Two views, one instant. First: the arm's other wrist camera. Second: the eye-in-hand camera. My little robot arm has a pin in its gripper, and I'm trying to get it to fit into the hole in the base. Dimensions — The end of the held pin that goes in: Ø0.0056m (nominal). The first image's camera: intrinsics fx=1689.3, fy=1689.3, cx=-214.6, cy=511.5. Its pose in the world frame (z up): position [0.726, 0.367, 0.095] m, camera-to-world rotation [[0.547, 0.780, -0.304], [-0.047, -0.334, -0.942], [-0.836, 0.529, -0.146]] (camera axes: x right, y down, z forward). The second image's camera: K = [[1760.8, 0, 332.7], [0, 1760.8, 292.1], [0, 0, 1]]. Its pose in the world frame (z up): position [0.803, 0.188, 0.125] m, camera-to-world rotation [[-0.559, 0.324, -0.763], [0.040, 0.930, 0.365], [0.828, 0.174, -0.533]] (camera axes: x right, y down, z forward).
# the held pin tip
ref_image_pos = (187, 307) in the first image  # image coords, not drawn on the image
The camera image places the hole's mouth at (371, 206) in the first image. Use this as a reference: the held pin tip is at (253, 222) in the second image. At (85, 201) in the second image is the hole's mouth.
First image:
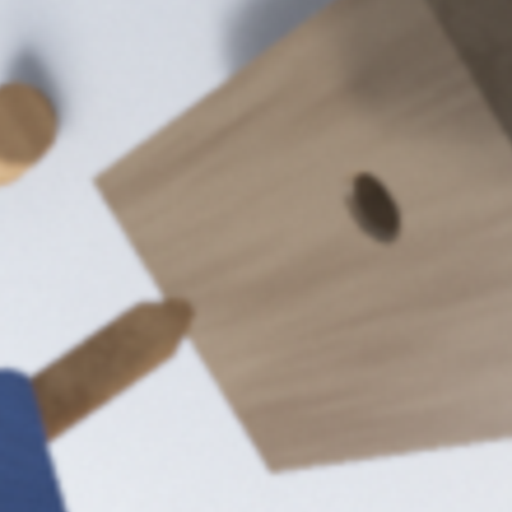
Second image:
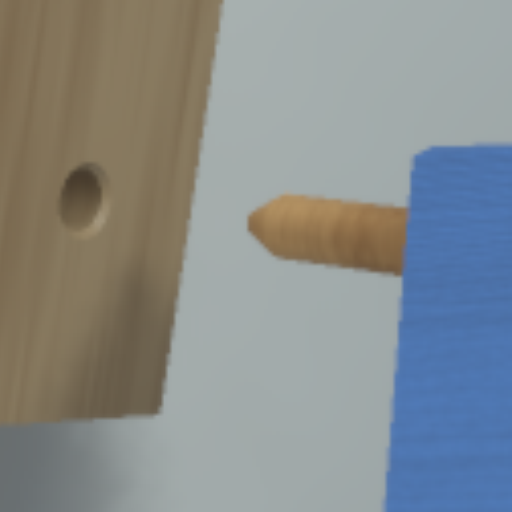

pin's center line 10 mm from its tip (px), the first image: (91, 374)
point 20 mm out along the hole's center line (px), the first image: (181, 328)
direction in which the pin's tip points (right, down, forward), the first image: [0.82, -0.57, 0.10]
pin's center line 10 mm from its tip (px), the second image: (347, 234)
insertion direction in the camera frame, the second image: [-0.83, -0.17, 0.53]
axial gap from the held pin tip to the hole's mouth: 18.2 mm
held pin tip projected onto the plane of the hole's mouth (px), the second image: (95, 192)
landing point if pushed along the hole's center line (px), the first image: (359, 197)

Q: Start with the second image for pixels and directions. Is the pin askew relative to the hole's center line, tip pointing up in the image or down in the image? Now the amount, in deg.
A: 3° down

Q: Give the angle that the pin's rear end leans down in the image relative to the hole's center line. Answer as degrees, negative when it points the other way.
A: -3

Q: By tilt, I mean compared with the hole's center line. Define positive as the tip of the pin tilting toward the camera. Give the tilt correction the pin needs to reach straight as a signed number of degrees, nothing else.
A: 3

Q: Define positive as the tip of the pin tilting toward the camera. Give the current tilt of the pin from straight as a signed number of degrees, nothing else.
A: -3

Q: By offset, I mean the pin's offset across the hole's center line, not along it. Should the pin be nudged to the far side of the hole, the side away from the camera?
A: No

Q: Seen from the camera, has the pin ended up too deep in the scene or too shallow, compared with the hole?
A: Too deep

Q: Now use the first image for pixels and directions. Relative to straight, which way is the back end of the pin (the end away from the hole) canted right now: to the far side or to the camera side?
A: Far side

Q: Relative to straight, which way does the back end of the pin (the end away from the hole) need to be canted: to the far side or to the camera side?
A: Camera side
